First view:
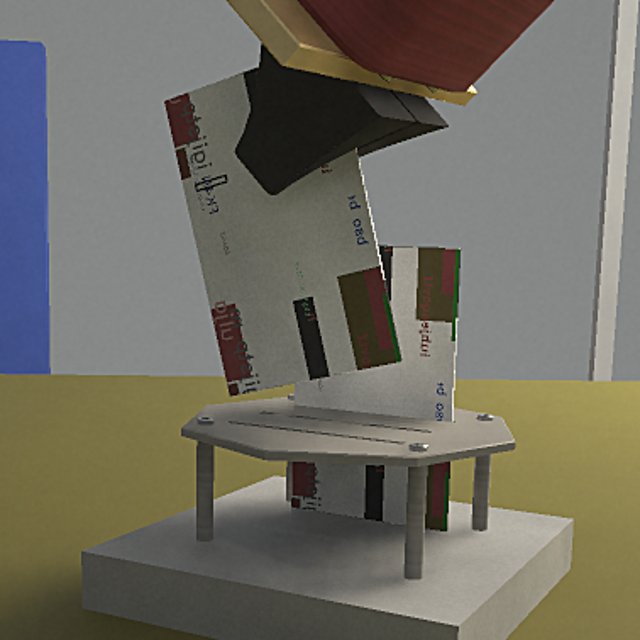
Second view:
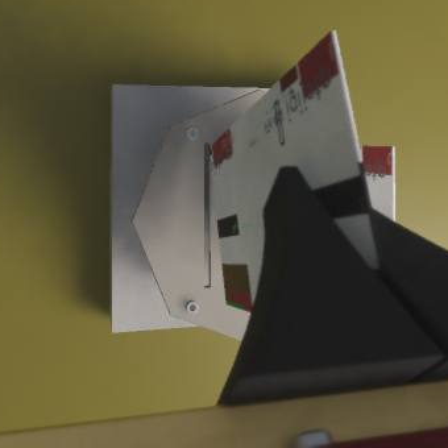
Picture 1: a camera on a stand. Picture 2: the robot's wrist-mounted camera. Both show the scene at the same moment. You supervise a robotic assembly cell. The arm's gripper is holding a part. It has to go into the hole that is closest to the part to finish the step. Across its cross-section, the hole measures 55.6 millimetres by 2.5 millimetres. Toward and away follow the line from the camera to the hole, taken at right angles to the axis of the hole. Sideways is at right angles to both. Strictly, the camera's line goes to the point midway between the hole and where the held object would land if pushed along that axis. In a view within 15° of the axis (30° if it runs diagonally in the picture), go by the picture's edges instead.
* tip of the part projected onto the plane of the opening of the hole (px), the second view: (206, 214)
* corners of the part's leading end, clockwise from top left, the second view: (209, 151), (211, 151), (227, 299), (225, 299)

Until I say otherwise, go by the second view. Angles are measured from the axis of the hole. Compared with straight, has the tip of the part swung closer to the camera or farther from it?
farther
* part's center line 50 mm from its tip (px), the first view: (274, 201)
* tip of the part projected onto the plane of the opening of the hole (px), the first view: (311, 432)
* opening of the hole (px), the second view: (207, 215)

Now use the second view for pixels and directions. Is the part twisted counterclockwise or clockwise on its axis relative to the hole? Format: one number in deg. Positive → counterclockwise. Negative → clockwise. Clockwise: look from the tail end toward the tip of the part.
+2

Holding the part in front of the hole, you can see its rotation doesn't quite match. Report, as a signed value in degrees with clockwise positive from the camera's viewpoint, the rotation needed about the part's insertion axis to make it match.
+2 degrees
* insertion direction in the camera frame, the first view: [-0.03, 0.99, 0.16]
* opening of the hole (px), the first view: (312, 432)
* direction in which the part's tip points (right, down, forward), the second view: [-0.15, 0.28, 0.95]
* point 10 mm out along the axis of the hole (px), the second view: (215, 219)
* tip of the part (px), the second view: (218, 222)
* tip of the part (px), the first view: (312, 379)
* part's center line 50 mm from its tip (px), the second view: (275, 205)

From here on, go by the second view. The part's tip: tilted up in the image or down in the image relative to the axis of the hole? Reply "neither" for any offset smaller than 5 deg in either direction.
down

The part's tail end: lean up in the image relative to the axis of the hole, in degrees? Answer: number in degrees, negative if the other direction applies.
+12
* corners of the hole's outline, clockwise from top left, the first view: (225, 422), (229, 421), (405, 442), (402, 444)
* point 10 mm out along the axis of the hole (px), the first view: (312, 396)
